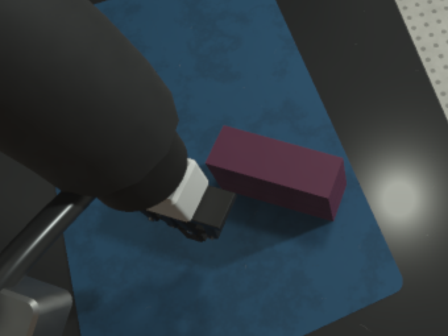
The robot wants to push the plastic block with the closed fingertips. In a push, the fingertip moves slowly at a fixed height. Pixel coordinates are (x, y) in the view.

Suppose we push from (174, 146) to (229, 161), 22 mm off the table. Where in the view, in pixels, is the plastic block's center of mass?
(279, 174)

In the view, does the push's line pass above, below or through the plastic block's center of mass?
Through it

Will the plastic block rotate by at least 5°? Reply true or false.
false
